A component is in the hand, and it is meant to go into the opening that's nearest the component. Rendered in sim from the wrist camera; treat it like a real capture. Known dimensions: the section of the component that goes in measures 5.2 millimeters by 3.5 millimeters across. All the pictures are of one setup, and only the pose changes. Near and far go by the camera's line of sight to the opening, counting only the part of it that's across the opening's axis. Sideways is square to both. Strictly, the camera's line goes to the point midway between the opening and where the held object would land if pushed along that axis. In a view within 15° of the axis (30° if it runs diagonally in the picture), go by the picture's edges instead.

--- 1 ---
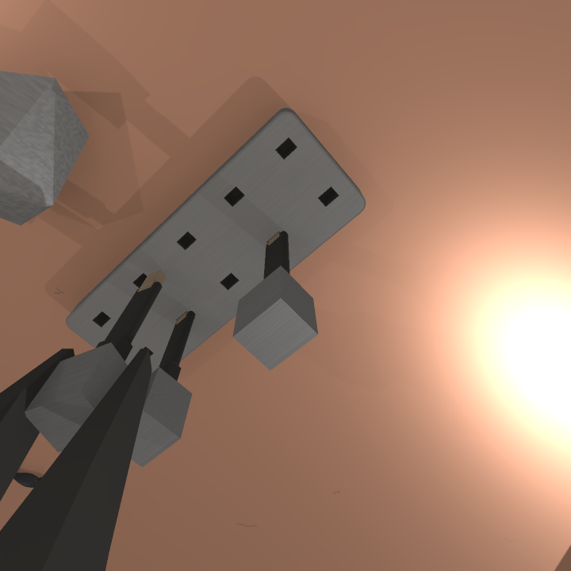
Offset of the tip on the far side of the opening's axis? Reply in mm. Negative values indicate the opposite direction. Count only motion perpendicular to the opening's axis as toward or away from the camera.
-7.0
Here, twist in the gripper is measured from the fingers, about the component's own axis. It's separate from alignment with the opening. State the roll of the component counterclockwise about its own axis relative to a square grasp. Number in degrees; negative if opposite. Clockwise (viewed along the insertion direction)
+23
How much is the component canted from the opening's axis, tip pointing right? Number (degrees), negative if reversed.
+1
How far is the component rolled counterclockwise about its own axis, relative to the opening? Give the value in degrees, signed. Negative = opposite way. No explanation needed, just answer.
-18
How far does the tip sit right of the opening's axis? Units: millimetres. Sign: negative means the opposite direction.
+3.5

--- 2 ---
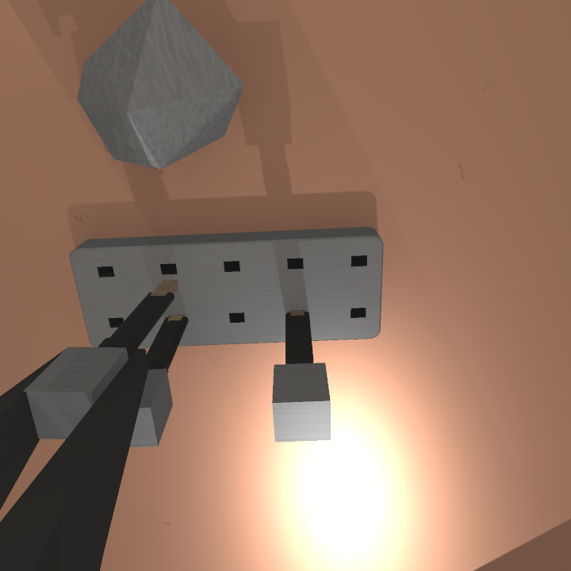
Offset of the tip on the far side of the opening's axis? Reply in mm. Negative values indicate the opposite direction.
+1.1
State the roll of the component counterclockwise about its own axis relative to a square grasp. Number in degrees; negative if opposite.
+2
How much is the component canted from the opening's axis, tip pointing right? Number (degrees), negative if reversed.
+4
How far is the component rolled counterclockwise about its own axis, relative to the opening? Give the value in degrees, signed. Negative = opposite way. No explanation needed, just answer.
0
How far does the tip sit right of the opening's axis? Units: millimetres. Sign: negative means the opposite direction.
+3.6

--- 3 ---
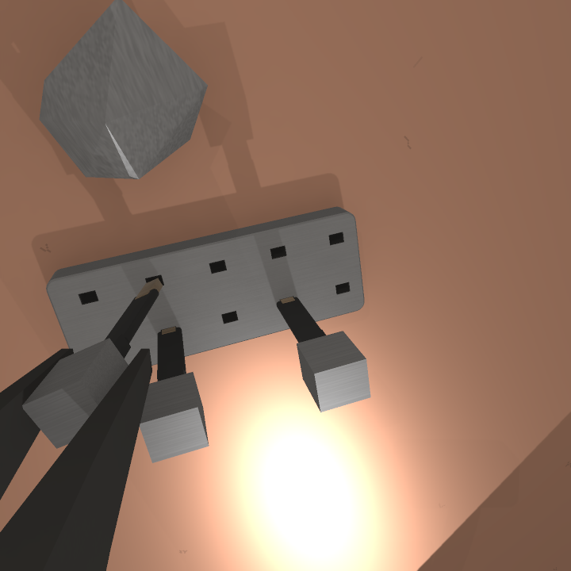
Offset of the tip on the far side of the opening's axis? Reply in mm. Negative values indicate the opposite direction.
+0.1
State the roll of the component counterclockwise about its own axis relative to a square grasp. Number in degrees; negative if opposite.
+25
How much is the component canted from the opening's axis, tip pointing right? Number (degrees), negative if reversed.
+14
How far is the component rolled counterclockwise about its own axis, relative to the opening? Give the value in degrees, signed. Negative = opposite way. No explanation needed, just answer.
+16
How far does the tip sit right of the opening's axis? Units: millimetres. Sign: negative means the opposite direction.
-0.1

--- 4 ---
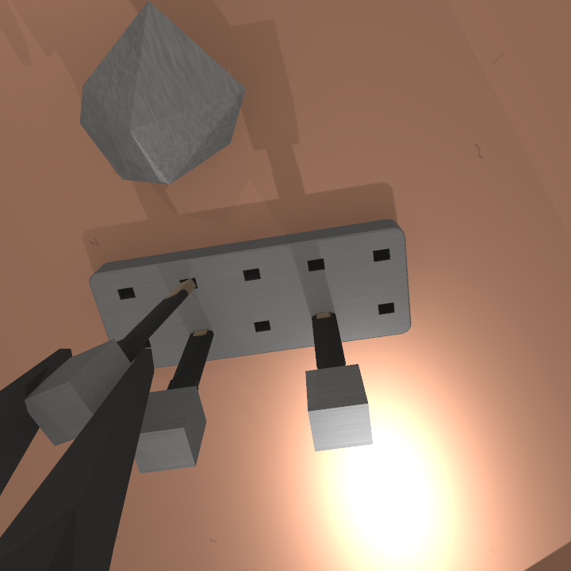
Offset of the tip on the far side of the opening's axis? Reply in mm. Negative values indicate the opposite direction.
-1.5
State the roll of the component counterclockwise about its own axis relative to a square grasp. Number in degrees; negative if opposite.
+28
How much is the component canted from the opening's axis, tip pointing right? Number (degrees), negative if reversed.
+9
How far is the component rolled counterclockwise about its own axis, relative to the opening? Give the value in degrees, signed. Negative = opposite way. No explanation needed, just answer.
+19
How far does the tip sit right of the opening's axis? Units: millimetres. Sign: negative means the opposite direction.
0.0

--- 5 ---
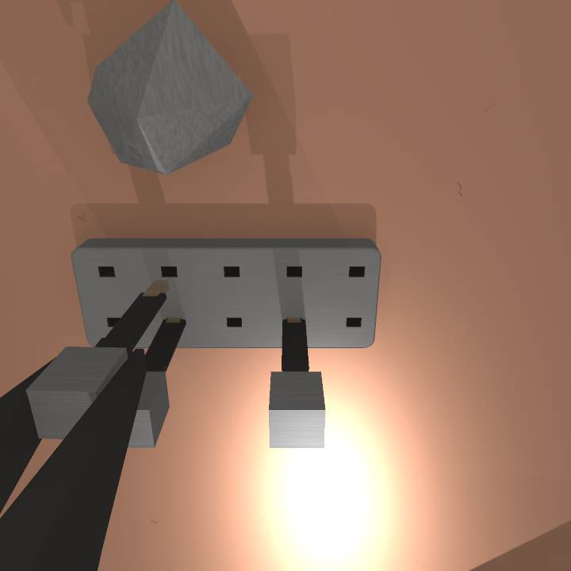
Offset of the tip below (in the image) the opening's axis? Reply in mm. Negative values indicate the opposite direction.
+1.4
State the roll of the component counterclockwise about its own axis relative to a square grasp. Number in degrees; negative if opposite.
0
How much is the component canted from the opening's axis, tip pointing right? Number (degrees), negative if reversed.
+2
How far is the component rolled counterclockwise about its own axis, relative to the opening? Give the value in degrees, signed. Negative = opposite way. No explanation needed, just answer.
0
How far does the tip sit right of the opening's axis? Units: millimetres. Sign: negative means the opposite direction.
-0.7
